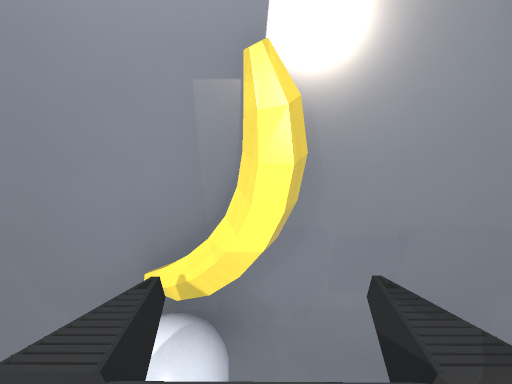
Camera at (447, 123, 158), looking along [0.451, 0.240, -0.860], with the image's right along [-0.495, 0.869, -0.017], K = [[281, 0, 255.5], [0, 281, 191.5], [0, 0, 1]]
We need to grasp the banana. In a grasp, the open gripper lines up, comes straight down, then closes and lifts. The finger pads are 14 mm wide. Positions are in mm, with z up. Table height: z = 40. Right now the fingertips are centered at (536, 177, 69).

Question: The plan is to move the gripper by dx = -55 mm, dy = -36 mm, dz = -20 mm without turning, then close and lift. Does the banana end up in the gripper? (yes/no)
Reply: yes

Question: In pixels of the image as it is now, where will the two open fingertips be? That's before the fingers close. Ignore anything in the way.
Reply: (140, 136) and (376, 131)

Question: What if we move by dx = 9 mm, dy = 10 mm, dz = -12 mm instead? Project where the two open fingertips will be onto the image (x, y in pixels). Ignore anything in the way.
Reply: (182, 285) and (365, 284)

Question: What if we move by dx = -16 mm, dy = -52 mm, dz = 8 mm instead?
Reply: (38, 230) and (295, 228)
